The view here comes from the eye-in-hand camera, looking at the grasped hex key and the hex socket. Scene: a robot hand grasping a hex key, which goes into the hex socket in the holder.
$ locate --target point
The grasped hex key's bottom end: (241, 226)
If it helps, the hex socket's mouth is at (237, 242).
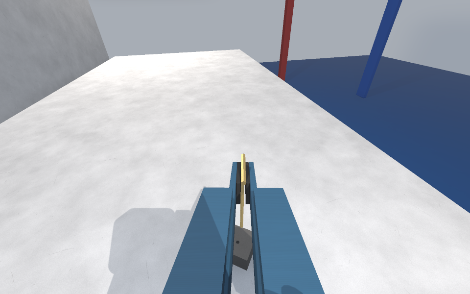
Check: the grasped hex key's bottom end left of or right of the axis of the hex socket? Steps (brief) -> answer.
Bottom at (241, 226), hex socket at (237, 242)
Gap along the axis ≈ 28.1 mm
Pushed straight in, it lands at (241, 244)
Its miss has a component of 3.8 px right
Scale that way ≈ 1.06 px/mm
Offset = 3.8 / 1.06 = 3.6 mm
Answer: right

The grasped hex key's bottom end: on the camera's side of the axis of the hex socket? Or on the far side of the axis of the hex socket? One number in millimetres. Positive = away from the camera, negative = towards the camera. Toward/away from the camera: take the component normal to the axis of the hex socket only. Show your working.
Bottom at (241, 226), hex socket at (237, 242)
Gap along the axis ≈ 28.1 mm
Pushed straight in, it lands at (241, 244)
Its miss has a component of 1.9 px towards the camera
Scale that way ≈ 1.04 px/mm
Offset = 1.9 / 1.04 = 1.8 mm
Answer: -1.8

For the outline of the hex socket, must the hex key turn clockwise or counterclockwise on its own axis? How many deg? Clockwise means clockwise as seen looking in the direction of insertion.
Unclear from this view: somewhere between 58° clockwise and 16° counterclockwise. A closer look or another angle would help.
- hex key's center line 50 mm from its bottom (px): (242, 182)
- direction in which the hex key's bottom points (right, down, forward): [0.00, 0.85, 0.53]
